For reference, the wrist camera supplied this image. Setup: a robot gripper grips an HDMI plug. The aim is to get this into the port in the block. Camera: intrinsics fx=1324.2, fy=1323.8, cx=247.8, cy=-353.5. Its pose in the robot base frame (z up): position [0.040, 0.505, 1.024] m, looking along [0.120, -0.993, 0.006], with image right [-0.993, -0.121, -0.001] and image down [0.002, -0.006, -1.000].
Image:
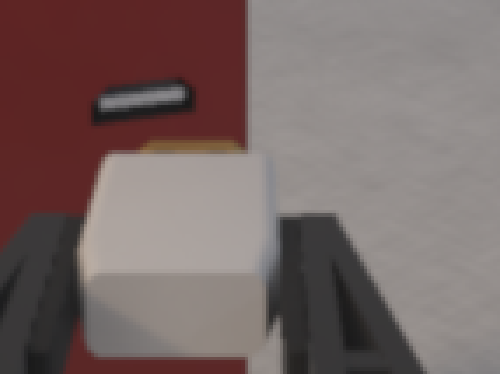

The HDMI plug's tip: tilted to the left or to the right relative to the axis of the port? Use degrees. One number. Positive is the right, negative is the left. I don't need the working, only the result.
22
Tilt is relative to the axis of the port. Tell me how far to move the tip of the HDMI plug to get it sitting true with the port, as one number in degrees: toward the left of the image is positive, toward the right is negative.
22°
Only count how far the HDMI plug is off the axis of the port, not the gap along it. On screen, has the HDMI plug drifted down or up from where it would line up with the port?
Down
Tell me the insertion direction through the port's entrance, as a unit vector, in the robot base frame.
[0.48, -0.88, 0.00]
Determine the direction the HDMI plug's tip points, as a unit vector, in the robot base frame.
[0.12, -0.99, 0.01]
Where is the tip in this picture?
(192, 160)
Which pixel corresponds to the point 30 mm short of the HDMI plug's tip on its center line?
(179, 282)
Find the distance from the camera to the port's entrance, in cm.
18.4 cm
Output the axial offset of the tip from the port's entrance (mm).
19 mm
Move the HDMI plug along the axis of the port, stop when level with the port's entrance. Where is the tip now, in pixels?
(144, 108)
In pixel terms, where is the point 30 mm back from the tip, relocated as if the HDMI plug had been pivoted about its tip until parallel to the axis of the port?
(294, 270)
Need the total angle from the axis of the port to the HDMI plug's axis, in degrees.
22 degrees
